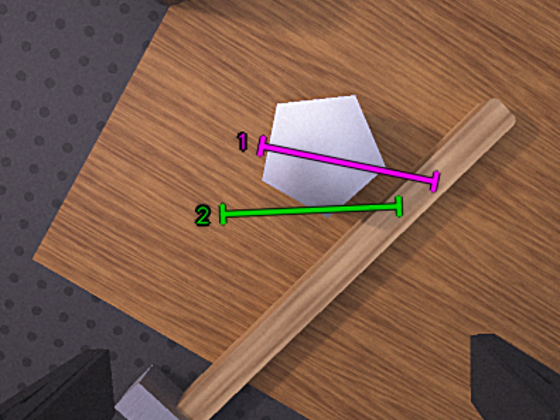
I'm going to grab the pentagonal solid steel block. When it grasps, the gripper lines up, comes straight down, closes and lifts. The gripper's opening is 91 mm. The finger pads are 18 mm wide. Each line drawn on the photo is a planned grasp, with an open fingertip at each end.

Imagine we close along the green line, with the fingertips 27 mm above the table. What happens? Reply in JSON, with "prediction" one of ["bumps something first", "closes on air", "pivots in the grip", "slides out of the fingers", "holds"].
{"prediction": "slides out of the fingers"}
